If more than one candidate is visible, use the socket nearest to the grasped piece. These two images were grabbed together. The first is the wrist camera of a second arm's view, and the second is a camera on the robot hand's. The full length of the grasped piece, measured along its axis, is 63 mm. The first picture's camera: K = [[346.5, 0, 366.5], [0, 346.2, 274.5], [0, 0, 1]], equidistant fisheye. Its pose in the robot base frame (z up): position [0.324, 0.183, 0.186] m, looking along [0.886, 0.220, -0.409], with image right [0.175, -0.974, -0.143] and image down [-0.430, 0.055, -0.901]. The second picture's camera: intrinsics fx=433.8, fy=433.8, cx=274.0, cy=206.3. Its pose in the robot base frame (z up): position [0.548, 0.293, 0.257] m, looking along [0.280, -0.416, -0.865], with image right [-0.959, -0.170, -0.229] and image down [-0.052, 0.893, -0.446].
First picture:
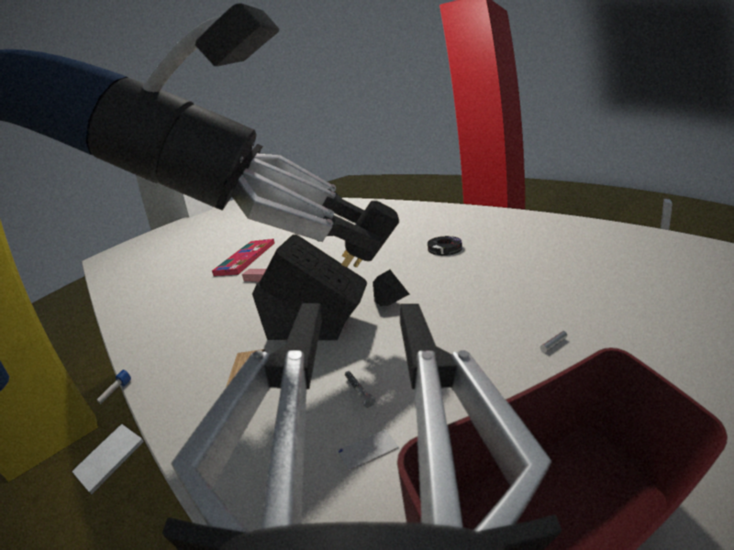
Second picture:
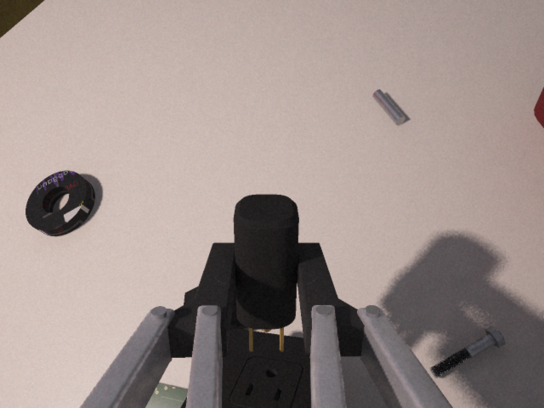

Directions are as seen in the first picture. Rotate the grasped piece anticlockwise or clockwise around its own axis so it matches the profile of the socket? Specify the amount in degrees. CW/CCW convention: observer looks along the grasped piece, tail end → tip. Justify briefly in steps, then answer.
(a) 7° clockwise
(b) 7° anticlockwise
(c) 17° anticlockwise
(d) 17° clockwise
Across its tip, its midline runs from (341, 260) to (357, 267)
Matched to the socket, that would run from (341, 258) to (356, 268)
So it's rolled about 17° anticlockwise
Answer: d

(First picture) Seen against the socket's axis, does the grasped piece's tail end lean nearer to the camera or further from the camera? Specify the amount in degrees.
4° nearer

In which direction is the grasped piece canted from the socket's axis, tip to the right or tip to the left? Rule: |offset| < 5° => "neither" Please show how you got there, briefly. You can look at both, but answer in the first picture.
Tip at (349, 263)
50 mm back along its center line: (378, 221)
If it were straight, that would be at (379, 220)
The difference has a component of 0.3 px to the left
At about 1.2 px/mm, that's 0.3 / 1.2 = 0.2 mm
Its tail end leans asin(0.2 / 50) = 0° that way
Answer: neither
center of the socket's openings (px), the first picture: (333, 277)
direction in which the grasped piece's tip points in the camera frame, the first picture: [-0.51, 0.69, 0.52]
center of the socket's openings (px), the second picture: (267, 382)
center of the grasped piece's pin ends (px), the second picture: (266, 338)
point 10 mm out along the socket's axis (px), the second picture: (265, 365)
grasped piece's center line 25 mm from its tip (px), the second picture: (266, 290)
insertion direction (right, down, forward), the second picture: [0.06, 0.92, 0.38]
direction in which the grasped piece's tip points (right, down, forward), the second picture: [-0.01, 0.91, 0.41]
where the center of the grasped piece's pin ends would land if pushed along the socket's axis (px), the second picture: (269, 374)
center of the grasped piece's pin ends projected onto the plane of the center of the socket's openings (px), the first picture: (338, 279)

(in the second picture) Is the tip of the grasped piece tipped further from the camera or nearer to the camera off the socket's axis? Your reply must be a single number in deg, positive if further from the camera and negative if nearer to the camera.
2

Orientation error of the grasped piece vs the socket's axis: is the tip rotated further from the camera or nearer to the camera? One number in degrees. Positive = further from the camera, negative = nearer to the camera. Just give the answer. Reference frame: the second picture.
2
